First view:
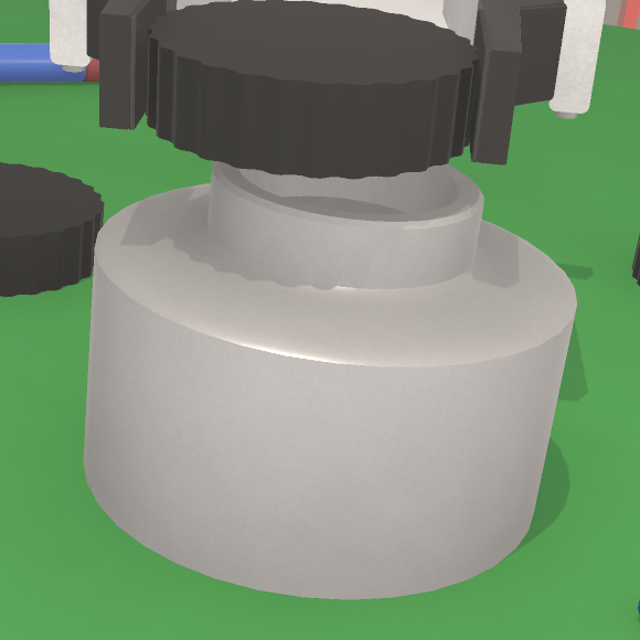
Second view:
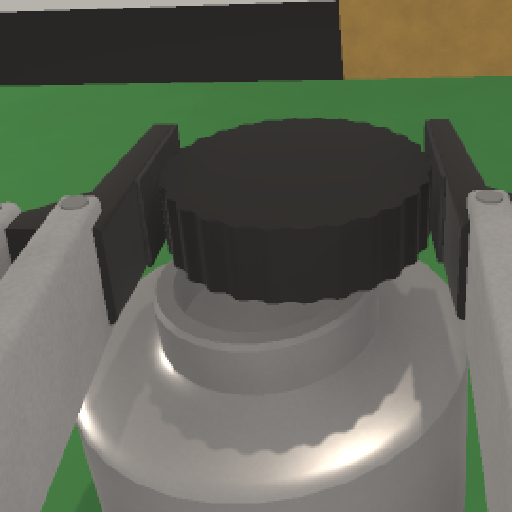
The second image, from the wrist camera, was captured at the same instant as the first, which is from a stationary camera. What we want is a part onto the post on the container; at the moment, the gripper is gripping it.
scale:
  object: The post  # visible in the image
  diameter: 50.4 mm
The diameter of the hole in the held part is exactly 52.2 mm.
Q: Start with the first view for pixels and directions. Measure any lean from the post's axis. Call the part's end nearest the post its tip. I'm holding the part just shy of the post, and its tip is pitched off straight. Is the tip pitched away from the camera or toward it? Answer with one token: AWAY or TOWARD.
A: AWAY
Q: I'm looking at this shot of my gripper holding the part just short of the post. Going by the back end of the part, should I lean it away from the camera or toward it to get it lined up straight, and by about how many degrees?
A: Away from the camera, 2°
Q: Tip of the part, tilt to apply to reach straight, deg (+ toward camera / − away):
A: 2°
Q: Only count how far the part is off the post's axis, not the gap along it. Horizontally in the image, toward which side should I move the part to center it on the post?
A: The right.
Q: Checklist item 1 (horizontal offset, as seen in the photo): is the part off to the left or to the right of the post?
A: Left
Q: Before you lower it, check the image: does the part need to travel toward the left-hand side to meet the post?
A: No
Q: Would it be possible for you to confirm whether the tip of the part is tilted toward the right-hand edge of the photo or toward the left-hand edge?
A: It is tilted toward the right-hand edge.
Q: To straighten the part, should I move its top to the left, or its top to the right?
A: Top to the right
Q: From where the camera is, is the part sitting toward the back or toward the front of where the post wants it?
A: front
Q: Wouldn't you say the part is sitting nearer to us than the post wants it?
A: Yes
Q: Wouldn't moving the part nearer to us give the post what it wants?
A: No
